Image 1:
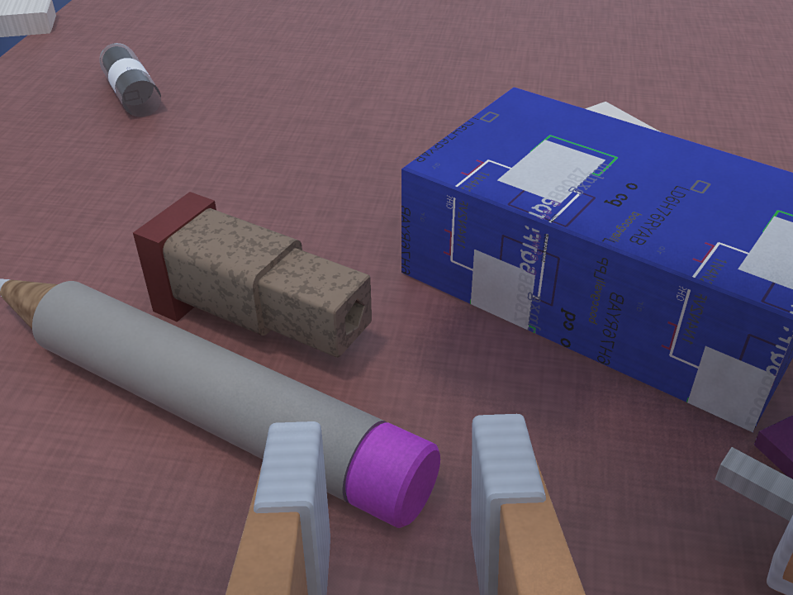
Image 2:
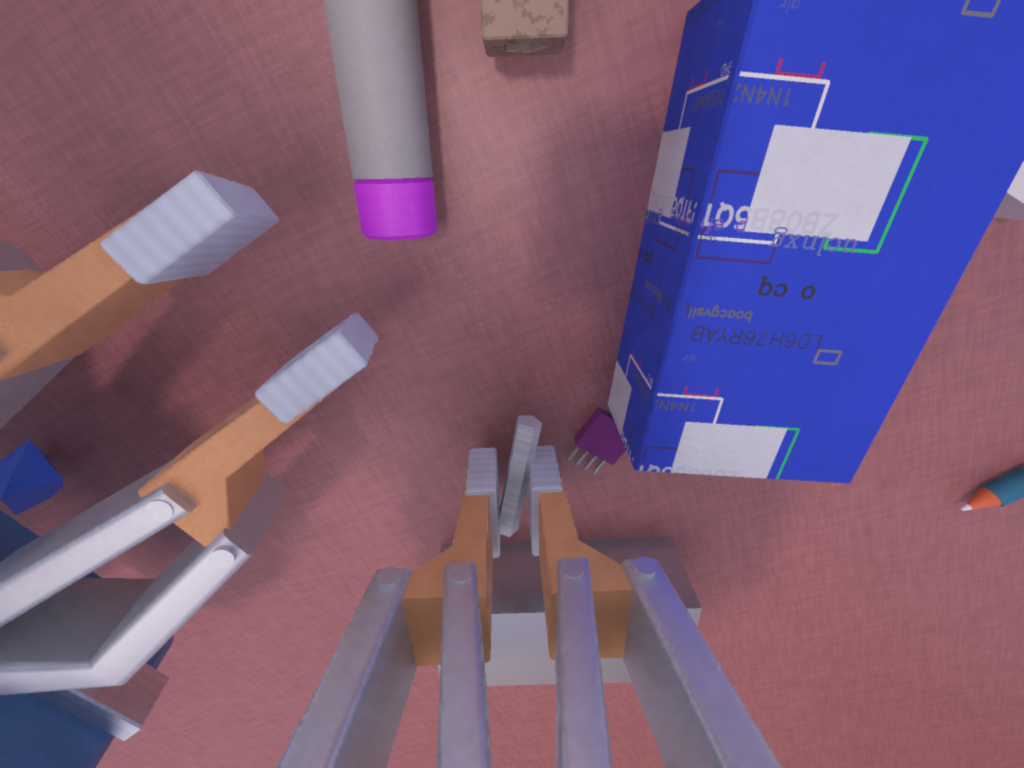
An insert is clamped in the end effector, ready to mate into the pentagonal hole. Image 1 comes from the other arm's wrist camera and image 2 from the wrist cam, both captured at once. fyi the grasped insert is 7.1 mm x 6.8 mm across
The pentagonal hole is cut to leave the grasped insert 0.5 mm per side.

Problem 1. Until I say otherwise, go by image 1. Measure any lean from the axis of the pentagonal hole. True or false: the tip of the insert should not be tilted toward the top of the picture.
True
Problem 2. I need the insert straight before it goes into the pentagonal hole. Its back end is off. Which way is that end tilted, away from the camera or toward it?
Toward the camera.
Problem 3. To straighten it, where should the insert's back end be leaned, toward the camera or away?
It should be leaned away from the camera.
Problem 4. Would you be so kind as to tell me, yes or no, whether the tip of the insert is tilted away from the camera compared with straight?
Yes
